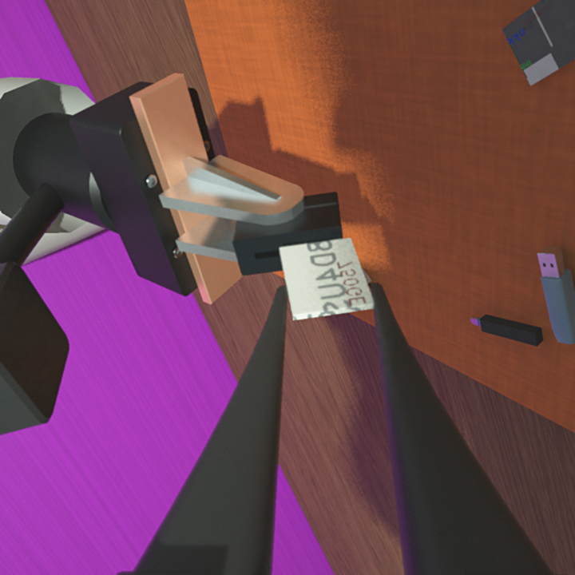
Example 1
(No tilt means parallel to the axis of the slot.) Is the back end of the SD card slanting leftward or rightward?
It slants rightward.
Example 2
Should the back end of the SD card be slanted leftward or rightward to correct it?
It should be slanted leftward.
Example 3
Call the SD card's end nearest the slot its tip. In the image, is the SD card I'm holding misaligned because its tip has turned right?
No
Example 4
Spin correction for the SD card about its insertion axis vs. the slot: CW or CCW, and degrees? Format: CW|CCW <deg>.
CCW 5.6
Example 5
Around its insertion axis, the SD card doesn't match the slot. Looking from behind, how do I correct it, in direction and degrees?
Counter-clockwise by 5.6°
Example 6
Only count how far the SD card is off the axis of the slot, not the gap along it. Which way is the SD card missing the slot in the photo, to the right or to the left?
It's missing it to the right.
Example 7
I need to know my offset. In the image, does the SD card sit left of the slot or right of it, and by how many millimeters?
Right of it, 9 mm
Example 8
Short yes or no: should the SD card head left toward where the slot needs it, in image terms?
Yes
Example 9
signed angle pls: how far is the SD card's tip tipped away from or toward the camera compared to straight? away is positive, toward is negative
-3.1°
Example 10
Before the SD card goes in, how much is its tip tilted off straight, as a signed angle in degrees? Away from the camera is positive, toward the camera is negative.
-3.1°
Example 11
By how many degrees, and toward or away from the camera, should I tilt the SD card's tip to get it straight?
3.1 degrees, away from the camera.
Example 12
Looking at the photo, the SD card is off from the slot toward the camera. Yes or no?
Yes
